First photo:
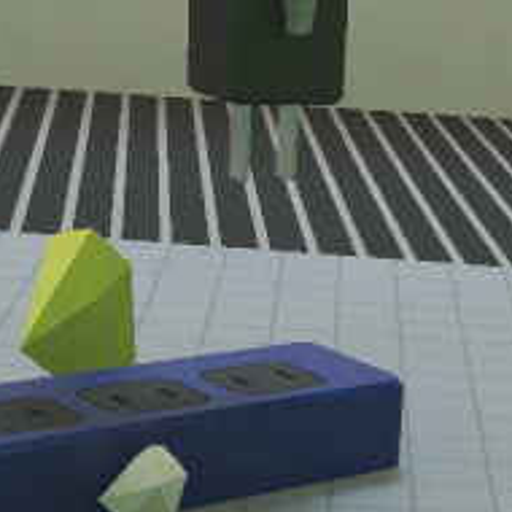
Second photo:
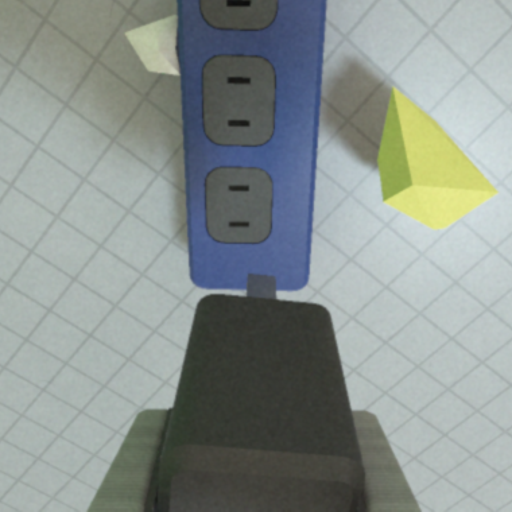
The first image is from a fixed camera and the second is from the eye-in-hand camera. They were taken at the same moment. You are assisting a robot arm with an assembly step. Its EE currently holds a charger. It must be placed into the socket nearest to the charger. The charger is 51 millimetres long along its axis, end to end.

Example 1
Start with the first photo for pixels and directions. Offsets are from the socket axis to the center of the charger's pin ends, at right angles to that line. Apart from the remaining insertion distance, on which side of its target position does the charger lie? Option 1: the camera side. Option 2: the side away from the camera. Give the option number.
2
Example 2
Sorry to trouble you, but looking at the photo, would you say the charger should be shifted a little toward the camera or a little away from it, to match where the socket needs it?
toward
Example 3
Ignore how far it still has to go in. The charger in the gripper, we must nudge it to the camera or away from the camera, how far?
To the camera, 8.4 mm.
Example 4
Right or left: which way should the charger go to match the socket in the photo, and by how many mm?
Right, 1.8 mm
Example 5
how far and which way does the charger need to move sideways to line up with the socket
1.8 mm right
